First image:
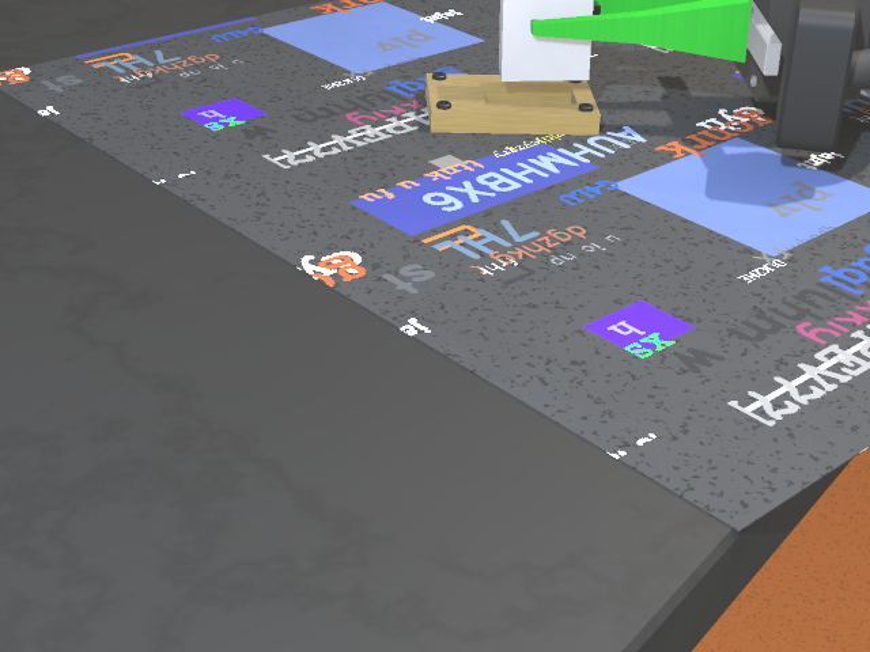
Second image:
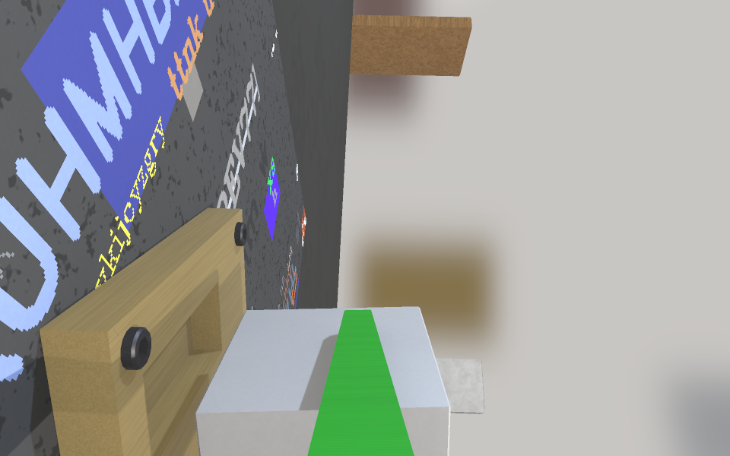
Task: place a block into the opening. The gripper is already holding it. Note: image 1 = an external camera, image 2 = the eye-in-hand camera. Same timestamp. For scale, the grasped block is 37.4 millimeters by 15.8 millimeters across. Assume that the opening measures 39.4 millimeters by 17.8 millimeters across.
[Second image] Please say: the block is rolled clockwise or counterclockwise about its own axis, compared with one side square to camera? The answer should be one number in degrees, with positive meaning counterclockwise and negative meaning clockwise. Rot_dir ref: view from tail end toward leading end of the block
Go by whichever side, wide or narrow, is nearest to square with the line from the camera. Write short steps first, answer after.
Across its leading end, its midline runs from (224, 351) to (231, 425)
Square to the camera, that would run from (230, 346) to (225, 434)
So it's rolled about 32° counterclockwise
Answer: 32

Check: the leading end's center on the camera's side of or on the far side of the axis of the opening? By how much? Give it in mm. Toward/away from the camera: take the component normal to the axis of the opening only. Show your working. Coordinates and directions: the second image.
The second image: leading end at (227, 389), opening at (190, 360)
The first image: leading end at (543, 74), opening at (529, 95)
Let g be the gap along the axis, d the offset away from the second image's camera, and s the offset downward in the second image
s ≈ 5.3 mm
In the second image it looks 7.3 mm out along the axis: 0.95 g + 0.32 d - 0.01 s = 7.3
In the first image it looks 5.3 mm across the axis (right is positive): -0.91 d + 0.41 s = 5.3
Solving: g = 8.9 mm, d = -3.4 mm
Answer: camera's side, 3.4 mm

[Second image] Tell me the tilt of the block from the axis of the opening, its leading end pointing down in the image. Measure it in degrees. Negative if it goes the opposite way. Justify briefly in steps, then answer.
Leading end at (227, 389)
30 mm back along its center line: (386, 385)
If it were straight, that would be at (386, 394)
The difference has a component of 8.9 px up in the image
At about 5.53 px/mm, that's 8.9 / 5.53 = 1.6 mm
Its tail end leans asin(1.6 / 30) = 3° that way, so its leading end points down in the image
Answer: 3

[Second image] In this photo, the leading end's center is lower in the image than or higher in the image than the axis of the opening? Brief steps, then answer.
Leading end at (227, 389), opening at (190, 360)
Gap along the axis ≈ 8.9 mm
Pushed straight in, it lands at (181, 387)
Its miss has a component of 28.4 px down in the image
Scale that way ≈ 5.39 px/mm
Offset = 28.4 / 5.39 = 5.3 mm
Answer: lower
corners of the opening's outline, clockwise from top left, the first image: (482, 87), (571, 89), (577, 104), (485, 102)
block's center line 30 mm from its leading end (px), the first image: (546, 7)
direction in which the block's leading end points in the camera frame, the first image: [0.00, 0.85, 0.53]
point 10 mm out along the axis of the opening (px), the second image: (240, 361)
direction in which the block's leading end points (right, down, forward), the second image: [-1.00, 0.02, -0.02]
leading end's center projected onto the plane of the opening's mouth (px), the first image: (541, 93)

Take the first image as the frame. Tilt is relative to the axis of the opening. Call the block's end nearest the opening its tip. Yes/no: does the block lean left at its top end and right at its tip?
yes

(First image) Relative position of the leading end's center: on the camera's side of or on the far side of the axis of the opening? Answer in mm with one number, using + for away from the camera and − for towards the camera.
3.4
